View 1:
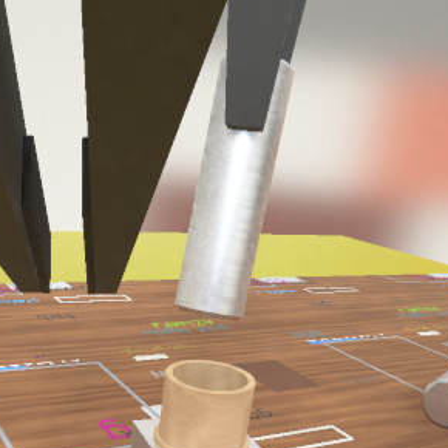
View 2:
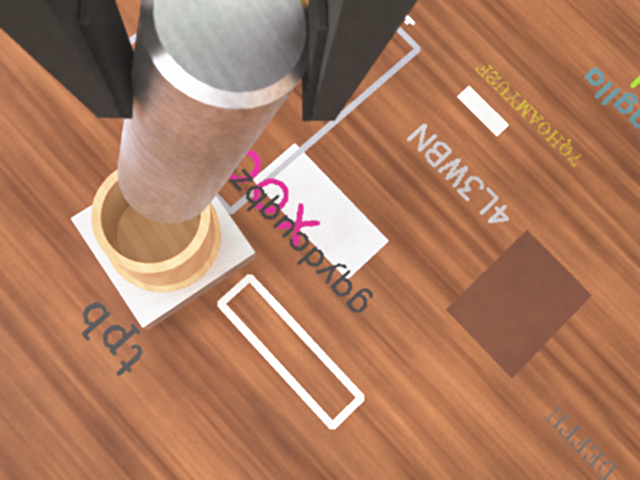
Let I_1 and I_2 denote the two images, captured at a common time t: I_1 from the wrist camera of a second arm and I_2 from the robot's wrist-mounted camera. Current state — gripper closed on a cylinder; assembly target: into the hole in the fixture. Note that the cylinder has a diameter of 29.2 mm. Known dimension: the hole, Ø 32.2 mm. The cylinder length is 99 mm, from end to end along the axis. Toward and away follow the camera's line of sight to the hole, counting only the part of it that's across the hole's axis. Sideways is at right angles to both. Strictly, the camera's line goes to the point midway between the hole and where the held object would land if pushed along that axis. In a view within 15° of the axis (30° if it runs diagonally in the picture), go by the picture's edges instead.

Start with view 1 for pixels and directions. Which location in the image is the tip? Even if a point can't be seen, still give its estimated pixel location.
(207, 315)
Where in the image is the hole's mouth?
(210, 375)
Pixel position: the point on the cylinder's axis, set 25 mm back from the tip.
(219, 255)
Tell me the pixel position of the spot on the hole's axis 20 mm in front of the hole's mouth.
(216, 330)
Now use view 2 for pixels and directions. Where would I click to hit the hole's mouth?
(150, 214)
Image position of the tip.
(168, 176)
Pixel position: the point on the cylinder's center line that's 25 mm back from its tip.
(178, 151)
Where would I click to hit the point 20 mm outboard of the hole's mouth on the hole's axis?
(141, 198)
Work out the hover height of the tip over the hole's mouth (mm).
23.6 mm
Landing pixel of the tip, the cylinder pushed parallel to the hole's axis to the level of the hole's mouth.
(177, 197)
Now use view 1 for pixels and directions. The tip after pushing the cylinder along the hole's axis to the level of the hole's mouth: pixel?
(200, 367)
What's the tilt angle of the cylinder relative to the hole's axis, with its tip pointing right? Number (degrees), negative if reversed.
-4
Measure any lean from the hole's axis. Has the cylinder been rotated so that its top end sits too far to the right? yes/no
yes
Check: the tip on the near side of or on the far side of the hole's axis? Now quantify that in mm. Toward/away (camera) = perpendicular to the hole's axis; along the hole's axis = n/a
far side, 9.0 mm
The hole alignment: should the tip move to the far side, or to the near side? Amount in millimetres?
near side, 9.0 mm
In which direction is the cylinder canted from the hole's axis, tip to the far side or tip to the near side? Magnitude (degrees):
near side, 13°
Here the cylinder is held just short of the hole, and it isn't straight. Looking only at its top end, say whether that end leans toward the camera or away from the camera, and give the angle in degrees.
Away from the camera, 13°
